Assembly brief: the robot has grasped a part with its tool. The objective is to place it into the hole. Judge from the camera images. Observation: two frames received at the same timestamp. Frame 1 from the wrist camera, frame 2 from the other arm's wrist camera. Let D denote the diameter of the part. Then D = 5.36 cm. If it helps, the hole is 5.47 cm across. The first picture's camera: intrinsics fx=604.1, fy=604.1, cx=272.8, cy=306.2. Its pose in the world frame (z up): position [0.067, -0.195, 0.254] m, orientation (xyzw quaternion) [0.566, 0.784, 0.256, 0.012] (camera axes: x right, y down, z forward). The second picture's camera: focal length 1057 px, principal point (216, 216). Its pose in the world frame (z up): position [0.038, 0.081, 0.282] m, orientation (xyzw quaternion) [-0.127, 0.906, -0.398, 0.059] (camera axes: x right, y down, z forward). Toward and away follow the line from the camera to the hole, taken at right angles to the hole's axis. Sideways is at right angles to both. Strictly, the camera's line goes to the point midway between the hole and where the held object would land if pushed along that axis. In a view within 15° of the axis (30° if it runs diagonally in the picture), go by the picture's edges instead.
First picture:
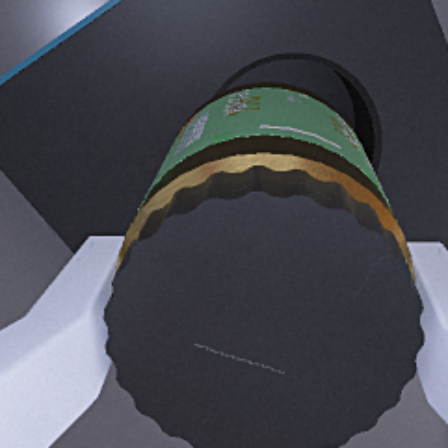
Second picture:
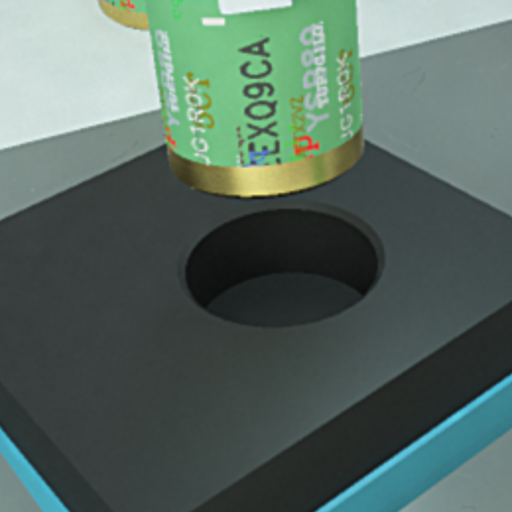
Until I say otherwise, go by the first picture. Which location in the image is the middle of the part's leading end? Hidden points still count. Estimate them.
(267, 183)
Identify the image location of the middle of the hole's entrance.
(290, 153)
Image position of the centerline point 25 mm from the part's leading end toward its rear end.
(266, 218)
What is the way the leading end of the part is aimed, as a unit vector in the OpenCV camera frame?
[0.00, -0.50, 0.87]
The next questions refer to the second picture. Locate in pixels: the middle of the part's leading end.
(266, 158)
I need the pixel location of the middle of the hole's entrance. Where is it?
(280, 258)
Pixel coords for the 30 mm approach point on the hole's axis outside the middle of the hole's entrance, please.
(272, 169)
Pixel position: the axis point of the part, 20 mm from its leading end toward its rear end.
(259, 90)
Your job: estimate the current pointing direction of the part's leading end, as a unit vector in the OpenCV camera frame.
[0.11, 0.88, 0.46]
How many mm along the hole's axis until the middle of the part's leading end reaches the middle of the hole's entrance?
27 mm
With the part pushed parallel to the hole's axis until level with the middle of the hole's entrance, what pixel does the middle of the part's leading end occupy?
(273, 236)
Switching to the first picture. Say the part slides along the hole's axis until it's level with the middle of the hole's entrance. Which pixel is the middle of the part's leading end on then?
(256, 155)
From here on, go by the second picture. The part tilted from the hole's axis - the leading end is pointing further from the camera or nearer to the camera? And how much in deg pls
8 degrees nearer
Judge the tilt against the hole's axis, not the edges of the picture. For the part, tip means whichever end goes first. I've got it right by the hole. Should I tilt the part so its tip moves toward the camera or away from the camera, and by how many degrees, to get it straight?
Tip away from the camera, 8°
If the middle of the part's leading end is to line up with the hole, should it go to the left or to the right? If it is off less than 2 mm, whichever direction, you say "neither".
neither
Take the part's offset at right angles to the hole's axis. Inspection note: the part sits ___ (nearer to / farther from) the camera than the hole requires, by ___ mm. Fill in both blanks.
Farther from, 11 mm
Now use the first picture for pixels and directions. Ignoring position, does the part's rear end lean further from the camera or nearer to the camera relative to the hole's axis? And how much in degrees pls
3 degrees nearer
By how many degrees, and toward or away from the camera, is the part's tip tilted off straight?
3 degrees, away from the camera.
